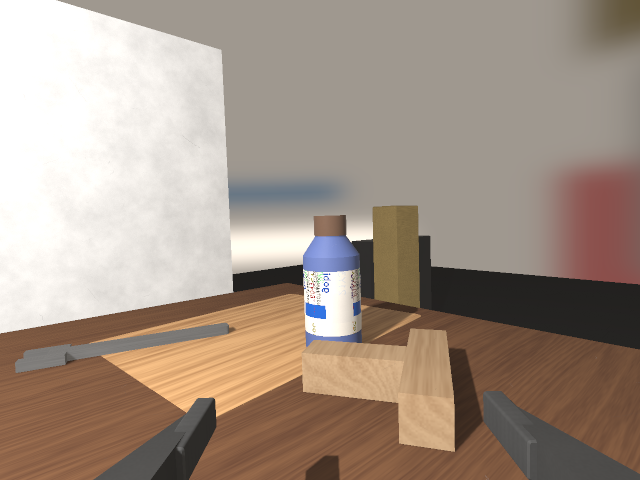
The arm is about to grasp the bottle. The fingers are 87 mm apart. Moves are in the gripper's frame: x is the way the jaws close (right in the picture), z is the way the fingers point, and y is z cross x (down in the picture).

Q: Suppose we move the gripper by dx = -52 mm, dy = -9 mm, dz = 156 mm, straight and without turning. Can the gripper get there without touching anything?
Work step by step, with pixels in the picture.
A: Path of the gripper's tip: [348, 409] to [266, 291]
Height above the table: 48 mm to 57 mm
Nothing is in the way.
Answer: Yes.

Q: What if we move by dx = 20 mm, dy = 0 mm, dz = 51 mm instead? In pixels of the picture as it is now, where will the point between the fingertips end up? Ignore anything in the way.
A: [384, 350]

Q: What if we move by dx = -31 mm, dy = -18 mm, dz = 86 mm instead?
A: [282, 298]

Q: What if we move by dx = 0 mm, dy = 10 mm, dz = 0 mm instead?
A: [349, 439]

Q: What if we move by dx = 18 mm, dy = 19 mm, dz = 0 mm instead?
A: [405, 465]
